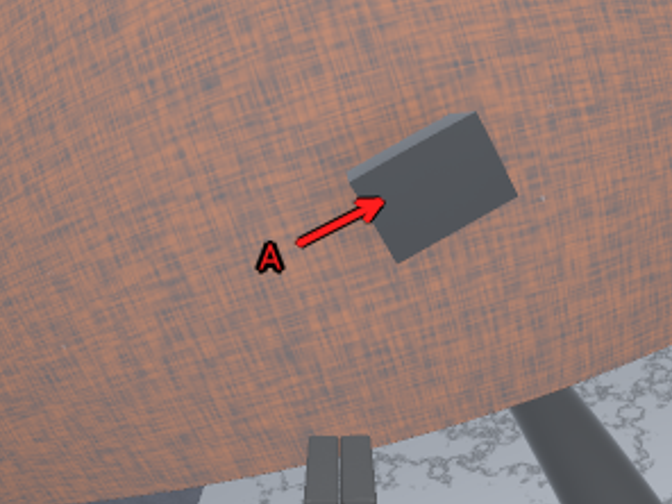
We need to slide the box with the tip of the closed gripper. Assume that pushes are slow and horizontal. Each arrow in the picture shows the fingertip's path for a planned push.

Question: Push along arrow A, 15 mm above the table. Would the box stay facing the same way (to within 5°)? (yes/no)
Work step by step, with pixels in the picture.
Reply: The push goes from (300, 242) to (379, 202).
In the picture, it goes mostly right.
The center of mass is at (426, 182). Projected to the push's height, it's at (422, 179).
The push's line passes through the center of mass.
Pushing right, through the center of mass, slides it with almost no turn.
Answer: yes
